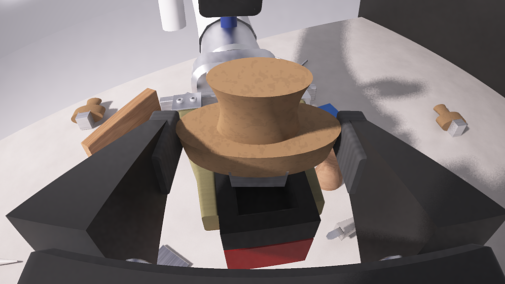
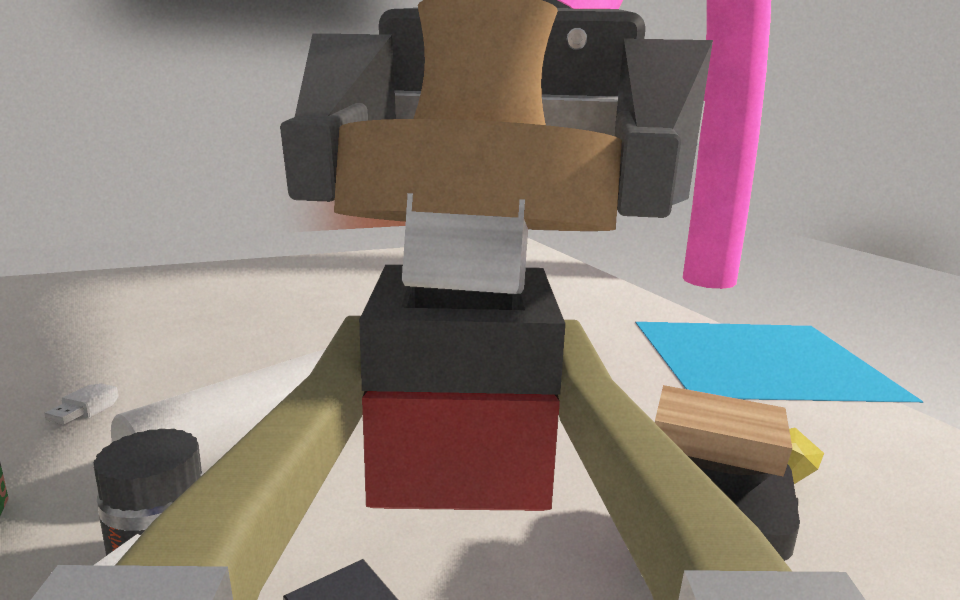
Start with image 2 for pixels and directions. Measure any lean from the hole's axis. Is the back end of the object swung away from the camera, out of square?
Yes
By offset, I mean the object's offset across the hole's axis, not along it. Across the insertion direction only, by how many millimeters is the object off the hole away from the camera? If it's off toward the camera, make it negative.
-9 mm
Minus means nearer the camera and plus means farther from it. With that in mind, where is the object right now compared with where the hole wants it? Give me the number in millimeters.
-9 mm
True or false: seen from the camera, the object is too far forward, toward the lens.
True
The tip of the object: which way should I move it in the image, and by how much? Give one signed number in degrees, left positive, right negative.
-3°
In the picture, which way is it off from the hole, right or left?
right
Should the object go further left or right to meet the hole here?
left
